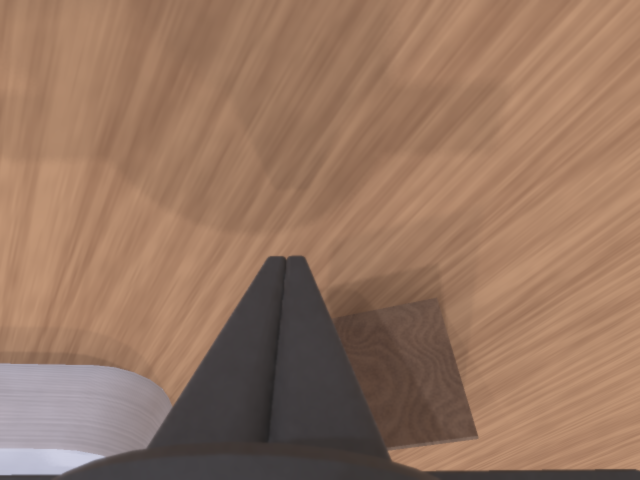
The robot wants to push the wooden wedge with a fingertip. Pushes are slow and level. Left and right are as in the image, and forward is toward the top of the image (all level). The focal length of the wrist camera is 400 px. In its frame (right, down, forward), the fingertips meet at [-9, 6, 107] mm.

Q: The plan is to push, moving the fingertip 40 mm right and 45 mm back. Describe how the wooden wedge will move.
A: It slides, and turns clockwise by about 15° (seen from above).

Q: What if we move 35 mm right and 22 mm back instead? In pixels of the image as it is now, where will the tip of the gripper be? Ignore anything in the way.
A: [406, 315]

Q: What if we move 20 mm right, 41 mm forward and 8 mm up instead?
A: [383, 132]
